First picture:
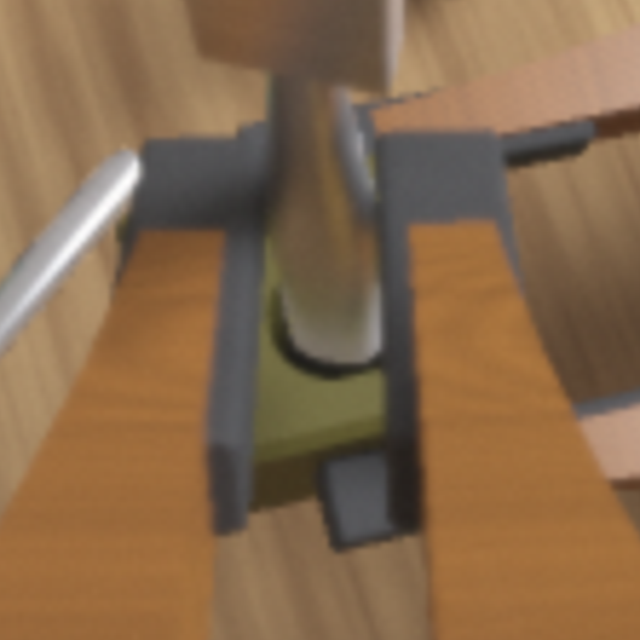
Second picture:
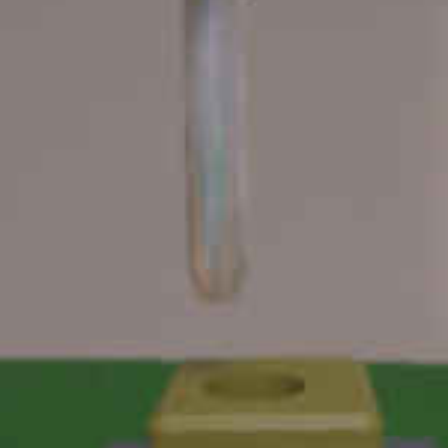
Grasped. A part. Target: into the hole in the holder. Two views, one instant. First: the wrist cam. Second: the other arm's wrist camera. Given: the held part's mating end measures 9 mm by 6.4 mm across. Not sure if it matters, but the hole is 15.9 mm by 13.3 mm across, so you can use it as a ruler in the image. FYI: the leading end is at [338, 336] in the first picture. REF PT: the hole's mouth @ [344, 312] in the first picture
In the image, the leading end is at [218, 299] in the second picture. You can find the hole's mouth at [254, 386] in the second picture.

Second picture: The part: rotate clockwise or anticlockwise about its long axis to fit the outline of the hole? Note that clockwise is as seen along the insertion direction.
Anticlockwise
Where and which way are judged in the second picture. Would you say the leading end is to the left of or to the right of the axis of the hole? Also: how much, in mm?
4.6 mm left
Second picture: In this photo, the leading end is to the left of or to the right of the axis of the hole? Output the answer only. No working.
Left
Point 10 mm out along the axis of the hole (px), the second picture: [253, 312]
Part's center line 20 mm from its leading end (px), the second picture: [215, 150]
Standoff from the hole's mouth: 11.6 mm
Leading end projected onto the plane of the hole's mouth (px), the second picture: [220, 383]
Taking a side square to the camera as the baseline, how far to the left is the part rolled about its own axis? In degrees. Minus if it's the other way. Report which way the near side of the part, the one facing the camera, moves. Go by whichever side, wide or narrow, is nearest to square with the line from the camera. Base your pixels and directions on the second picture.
+31
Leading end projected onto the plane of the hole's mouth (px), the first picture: [340, 360]
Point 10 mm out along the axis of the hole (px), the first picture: [342, 289]
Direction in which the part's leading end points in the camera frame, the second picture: [0.01, 0.97, 0.22]
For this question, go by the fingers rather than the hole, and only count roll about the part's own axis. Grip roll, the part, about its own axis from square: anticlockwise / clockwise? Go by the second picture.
Clockwise
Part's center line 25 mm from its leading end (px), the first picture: [330, 277]
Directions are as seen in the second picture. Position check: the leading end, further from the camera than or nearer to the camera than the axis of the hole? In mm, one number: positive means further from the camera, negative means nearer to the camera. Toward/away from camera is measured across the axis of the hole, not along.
+1.8
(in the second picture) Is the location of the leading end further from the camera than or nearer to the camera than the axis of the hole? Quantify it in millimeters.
1.8 mm further
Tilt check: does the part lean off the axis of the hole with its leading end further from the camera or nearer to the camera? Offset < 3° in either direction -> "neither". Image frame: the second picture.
neither
